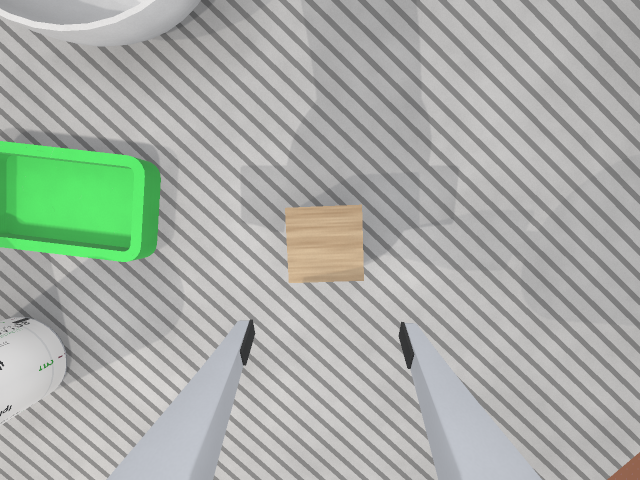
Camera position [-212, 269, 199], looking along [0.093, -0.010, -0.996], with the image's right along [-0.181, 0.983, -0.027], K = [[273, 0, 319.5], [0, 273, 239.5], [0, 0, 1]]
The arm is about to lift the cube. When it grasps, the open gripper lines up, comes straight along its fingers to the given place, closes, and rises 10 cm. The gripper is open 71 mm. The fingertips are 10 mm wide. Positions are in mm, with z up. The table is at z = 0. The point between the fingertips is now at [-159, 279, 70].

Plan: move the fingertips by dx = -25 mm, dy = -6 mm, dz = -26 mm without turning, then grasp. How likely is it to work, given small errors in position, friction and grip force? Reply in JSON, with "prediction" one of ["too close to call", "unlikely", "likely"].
{"prediction": "too close to call"}
